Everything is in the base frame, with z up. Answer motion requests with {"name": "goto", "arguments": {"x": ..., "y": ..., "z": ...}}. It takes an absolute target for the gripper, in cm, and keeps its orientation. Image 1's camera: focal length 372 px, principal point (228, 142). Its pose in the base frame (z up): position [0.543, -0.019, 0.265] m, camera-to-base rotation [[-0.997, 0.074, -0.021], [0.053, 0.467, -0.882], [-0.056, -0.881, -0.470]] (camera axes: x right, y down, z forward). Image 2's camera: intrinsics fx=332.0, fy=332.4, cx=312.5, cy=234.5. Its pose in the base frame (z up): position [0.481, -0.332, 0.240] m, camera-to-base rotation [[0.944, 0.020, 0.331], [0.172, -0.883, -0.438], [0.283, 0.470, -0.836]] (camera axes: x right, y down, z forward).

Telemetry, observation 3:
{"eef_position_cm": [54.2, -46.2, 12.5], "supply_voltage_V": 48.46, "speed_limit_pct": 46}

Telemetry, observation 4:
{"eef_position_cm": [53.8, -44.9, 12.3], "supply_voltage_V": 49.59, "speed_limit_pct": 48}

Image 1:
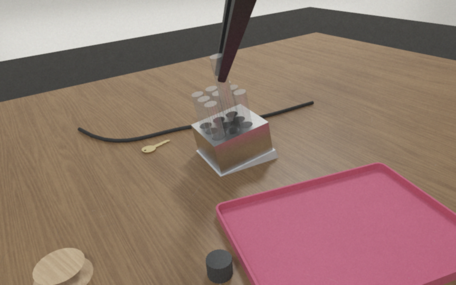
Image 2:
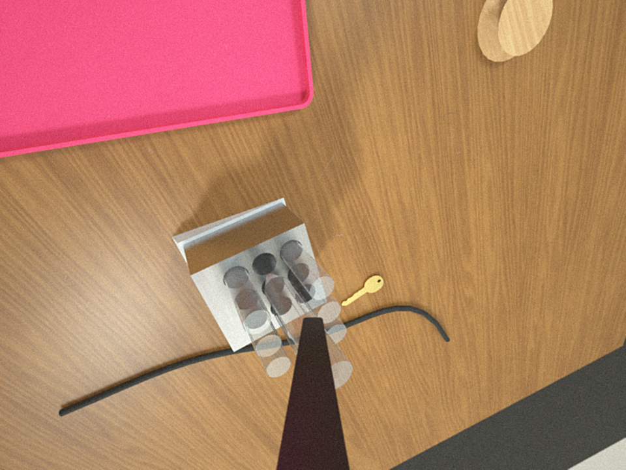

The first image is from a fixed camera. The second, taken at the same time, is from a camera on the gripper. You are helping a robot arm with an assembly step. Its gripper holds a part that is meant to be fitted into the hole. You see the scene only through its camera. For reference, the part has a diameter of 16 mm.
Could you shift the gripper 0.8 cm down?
{"name": "goto", "arguments": {"x": 53.8, "y": -44.9, "z": 11.5}}
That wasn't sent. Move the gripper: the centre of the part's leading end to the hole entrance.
{"name": "goto", "arguments": {"x": 53.7, "y": -45.0, "z": 10.8}}
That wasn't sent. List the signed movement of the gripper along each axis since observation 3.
[-0.4, 1.3, -0.2]
